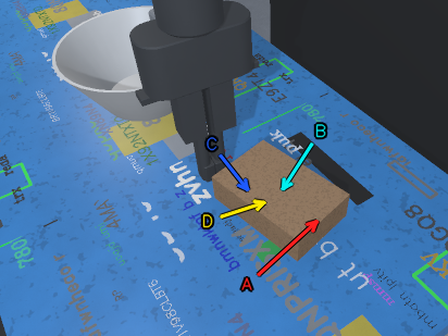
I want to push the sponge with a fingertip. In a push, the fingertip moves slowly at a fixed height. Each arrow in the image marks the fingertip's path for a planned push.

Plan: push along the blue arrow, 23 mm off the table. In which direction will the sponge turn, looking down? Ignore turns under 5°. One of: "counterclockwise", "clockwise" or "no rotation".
counterclockwise
